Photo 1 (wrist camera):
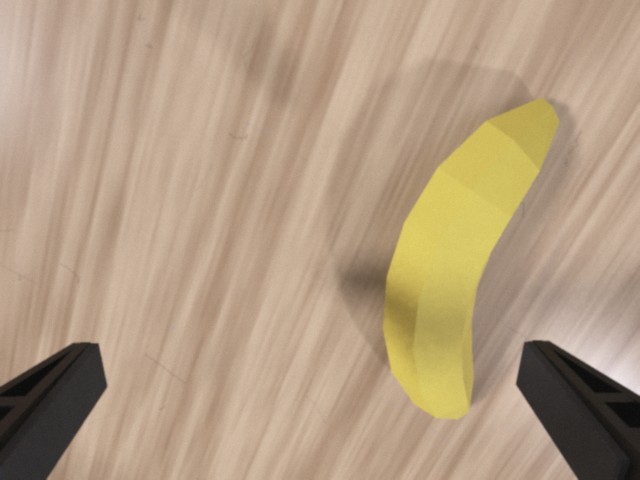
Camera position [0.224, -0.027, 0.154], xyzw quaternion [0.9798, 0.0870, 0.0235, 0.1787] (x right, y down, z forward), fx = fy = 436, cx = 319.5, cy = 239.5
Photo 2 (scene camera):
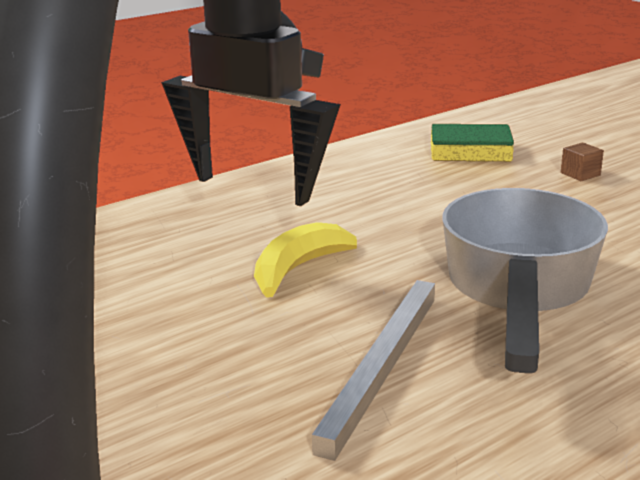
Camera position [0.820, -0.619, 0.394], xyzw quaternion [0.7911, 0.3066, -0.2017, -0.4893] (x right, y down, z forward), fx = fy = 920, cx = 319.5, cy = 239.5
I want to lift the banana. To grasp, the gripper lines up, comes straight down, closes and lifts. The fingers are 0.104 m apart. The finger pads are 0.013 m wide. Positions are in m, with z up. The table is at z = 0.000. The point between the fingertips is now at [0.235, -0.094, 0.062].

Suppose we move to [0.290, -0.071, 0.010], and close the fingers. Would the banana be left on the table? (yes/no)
no
